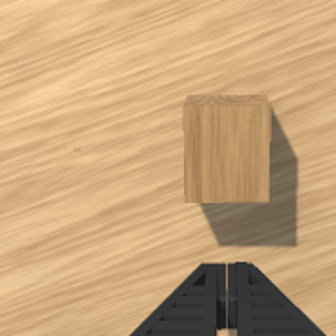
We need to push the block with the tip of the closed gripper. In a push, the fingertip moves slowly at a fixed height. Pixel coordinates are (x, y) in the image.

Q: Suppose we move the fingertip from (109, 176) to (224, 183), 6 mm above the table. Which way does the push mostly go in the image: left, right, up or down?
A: right

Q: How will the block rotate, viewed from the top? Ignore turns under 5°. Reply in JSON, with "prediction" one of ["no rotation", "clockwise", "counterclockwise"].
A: {"prediction": "counterclockwise"}
